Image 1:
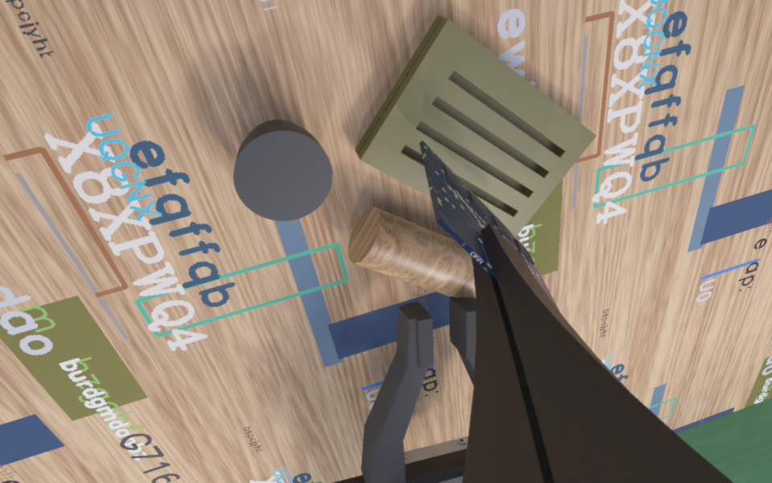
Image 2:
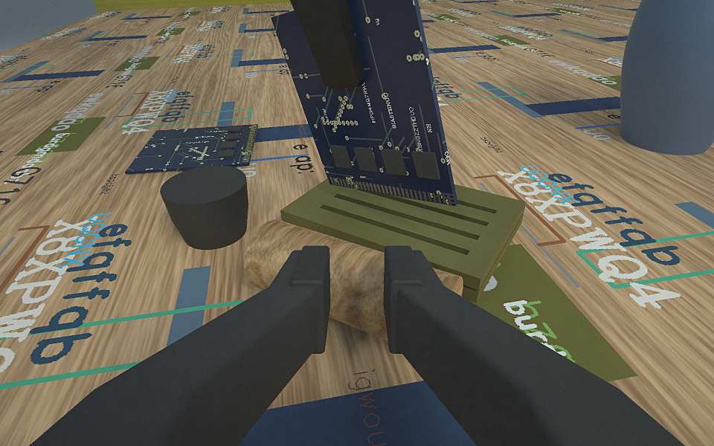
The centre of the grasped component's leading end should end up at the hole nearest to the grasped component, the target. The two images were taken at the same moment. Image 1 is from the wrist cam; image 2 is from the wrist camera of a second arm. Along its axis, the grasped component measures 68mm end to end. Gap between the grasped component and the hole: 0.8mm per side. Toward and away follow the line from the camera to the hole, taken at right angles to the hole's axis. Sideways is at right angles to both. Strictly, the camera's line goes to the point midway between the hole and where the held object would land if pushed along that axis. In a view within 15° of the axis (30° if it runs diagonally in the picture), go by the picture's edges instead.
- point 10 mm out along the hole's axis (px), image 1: [473, 194]
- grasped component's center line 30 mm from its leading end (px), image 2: [363, 118]
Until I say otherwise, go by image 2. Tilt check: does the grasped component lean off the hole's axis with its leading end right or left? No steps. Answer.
right
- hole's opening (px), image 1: [463, 183]
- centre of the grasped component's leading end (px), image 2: [385, 193]
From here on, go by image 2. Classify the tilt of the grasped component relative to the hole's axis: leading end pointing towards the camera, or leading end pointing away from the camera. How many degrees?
towards, 2°
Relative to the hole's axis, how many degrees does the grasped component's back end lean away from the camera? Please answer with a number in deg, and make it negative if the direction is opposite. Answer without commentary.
2
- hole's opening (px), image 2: [388, 226]
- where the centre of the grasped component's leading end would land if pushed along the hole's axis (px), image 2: [384, 225]
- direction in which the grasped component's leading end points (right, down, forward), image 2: [0.28, 0.84, 0.47]
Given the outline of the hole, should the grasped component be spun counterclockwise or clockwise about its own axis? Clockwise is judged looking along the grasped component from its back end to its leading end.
counterclockwise
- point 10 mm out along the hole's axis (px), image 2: [388, 205]
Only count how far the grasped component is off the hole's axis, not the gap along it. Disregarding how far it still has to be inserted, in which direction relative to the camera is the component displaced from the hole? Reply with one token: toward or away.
away
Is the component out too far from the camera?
Yes
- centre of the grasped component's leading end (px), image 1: [475, 197]
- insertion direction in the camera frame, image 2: [0.02, 0.84, 0.54]
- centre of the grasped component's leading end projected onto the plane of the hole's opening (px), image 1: [461, 182]
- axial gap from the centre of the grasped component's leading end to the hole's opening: 14.9 mm
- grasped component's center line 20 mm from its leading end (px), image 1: [484, 219]
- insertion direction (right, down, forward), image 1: [-0.26, -0.51, 0.82]
